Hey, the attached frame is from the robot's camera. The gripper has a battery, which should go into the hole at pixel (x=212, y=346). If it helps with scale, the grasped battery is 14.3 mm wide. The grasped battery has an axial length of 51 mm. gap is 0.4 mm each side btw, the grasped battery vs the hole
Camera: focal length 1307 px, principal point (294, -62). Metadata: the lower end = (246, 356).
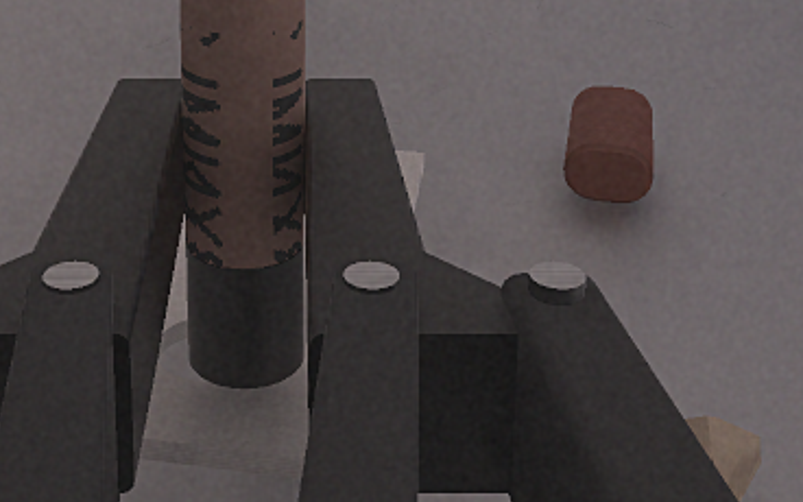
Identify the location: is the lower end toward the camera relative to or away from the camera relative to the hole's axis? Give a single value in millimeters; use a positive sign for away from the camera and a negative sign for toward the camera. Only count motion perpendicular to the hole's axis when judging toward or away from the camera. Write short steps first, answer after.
Lower end at (246, 356), hole at (212, 346)
Gap along the axis ≈ 3.9 mm
Pushed straight in, it lands at (246, 384)
Its miss has a component of 38.5 px toward the camera
Scale that way ≈ 4.59 px/mm
Offset = 38.5 / 4.59 = 8.4 mm
=> -8.4
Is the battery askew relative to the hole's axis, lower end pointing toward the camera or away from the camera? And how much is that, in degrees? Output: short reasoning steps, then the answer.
Lower end at (246, 356)
30 mm back along its center line: (244, 132)
If it were straight, that would be at (244, 132)
The difference has a component of 0.0 px away from the camera
At about 3.53 px/mm, that's 0.0 / 3.53 = 0.0 mm
Its rear end leans asin(0.0 / 30) = 0° that way
=> 0 degrees
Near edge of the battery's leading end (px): (247, 391)
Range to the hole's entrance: 17.8 cm
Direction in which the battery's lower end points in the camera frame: [0.00, 0.96, 0.27]
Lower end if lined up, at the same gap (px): (211, 320)
